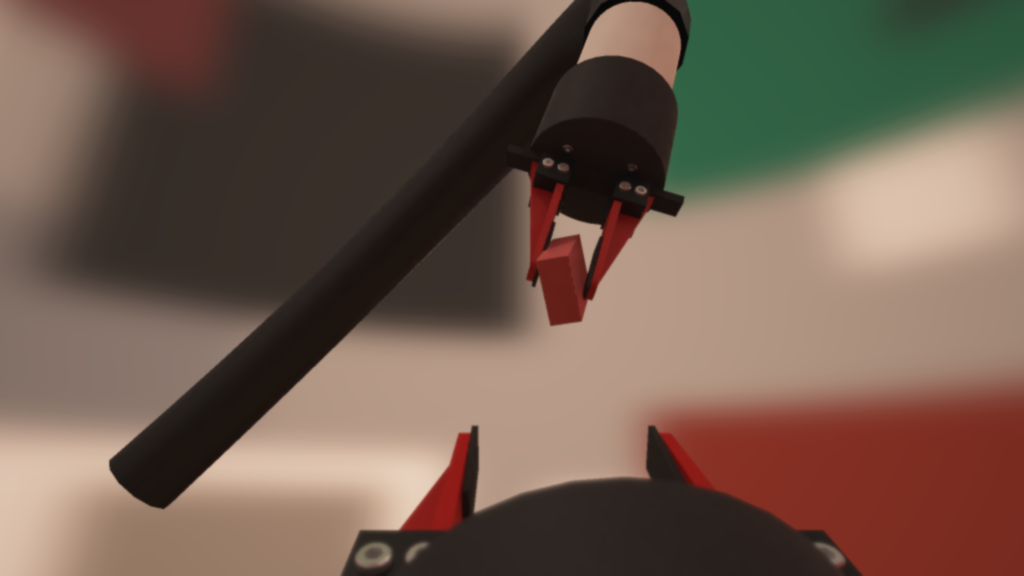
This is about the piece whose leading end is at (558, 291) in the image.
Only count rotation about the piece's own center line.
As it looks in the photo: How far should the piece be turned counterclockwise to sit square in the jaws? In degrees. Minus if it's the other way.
-29
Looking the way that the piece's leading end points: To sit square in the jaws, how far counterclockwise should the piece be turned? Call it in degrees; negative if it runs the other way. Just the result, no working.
29
